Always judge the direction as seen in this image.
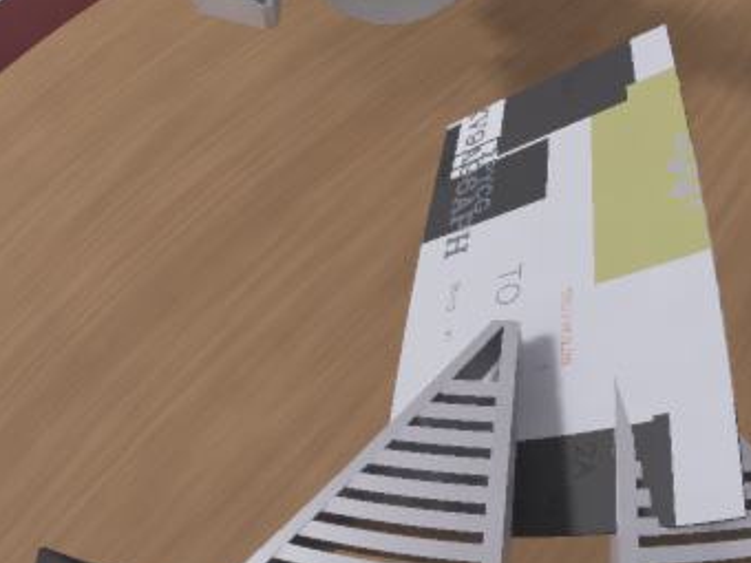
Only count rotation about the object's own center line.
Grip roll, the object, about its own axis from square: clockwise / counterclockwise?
Counterclockwise

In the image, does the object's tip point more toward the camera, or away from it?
Away
